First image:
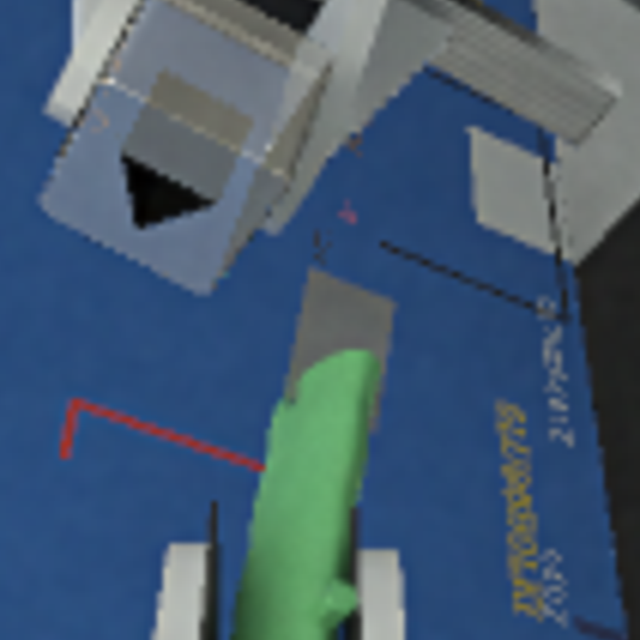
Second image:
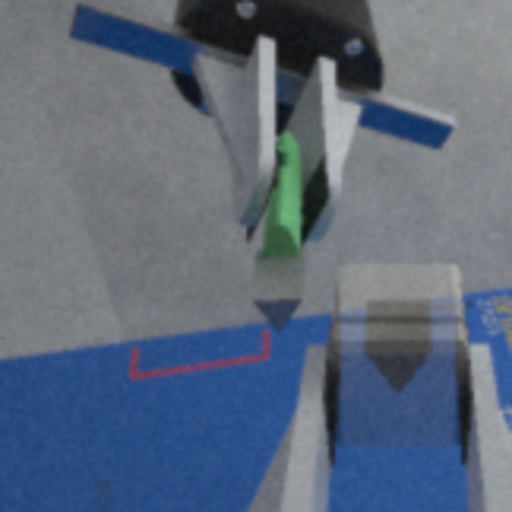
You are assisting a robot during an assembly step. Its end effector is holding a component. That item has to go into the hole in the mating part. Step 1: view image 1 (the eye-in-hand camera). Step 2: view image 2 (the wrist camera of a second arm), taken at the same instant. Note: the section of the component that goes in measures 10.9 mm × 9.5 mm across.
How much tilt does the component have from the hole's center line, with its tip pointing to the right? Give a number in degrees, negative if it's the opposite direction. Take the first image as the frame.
-6
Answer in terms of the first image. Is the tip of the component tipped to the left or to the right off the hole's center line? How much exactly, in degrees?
6° left
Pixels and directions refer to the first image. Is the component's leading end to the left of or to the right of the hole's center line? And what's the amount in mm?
24 mm right
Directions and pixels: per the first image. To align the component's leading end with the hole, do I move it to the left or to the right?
Left
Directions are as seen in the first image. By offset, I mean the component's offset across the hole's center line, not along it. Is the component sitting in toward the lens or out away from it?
out
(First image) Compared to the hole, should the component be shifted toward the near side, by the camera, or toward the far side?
Toward the near side, 4 mm.
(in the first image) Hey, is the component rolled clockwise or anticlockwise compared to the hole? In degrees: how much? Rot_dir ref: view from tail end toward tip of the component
2° anticlockwise
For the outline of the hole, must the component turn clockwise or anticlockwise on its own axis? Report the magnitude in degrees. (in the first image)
2° clockwise
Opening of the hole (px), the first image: (157, 196)
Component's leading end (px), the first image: (341, 298)
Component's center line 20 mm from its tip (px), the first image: (316, 441)
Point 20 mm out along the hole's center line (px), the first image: (97, 325)
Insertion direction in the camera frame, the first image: [0.25, -0.69, 0.68]
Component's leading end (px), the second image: (278, 311)
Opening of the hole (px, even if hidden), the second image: (398, 314)
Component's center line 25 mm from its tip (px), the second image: (282, 243)
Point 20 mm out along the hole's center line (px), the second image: (398, 257)
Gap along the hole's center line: 1 mm
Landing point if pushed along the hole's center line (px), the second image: (277, 313)
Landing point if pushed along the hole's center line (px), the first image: (343, 293)
